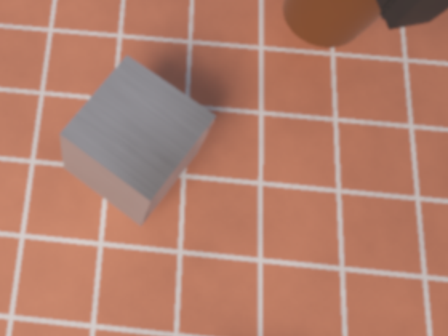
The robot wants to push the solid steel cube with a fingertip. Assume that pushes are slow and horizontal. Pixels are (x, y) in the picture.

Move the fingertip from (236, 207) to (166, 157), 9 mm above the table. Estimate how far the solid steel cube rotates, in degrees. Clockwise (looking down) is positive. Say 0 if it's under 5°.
-19
